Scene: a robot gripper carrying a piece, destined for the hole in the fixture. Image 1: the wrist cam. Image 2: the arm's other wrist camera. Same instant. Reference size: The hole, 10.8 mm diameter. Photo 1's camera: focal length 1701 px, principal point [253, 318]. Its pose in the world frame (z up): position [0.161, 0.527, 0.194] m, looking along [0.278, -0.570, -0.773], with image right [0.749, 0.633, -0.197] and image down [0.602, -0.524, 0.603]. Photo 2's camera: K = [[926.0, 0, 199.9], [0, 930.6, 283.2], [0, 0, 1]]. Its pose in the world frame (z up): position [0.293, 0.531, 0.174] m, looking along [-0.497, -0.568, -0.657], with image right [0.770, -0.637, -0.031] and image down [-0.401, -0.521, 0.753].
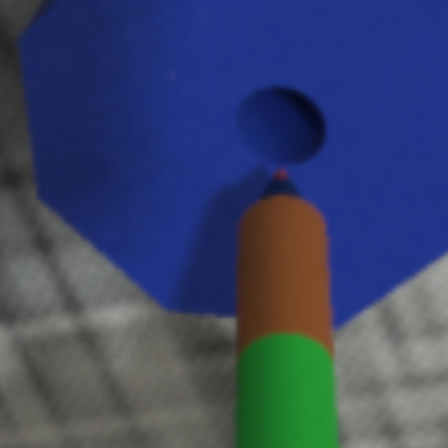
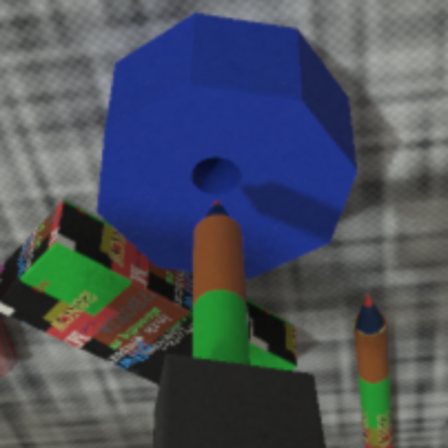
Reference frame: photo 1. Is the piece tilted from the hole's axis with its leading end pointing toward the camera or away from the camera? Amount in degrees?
away, 3 deg
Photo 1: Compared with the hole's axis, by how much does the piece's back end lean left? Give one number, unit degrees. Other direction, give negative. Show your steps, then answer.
Leading end at [280, 172]
30 mm back along its center line: [284, 336]
If it were straight, that would be at [224, 334]
The difference has a component of 57.0 px right
At about 10.07 px/mm, that's 57.0 / 10.07 = 5.7 mm
Its back end leans asin(5.7 / 30) = 11° that way, so its leading end points left
Final answer: -11
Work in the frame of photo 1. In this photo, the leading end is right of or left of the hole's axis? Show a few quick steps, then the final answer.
Leading end at [280, 172], hole at [281, 126]
Gap along the axis ≈ 9.6 mm
Pushed straight in, it lands at [295, 128]
Its miss has a component of 14.3 px right
Scale that way ≈ 8.51 px/mm
Offset = 14.3 / 8.51 = 1.7 mm
Final answer: right
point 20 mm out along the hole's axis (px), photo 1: [247, 221]
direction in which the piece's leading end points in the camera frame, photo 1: [0.00, -0.61, 0.79]
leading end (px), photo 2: [217, 201]
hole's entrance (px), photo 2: [216, 176]
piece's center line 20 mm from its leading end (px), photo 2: [218, 259]
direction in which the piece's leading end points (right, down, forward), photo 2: [0.00, -0.61, 0.79]
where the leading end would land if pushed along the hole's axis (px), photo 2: [217, 170]
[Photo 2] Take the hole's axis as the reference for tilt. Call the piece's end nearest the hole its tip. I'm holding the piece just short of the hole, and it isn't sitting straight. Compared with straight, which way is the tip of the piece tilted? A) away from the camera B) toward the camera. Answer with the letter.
A
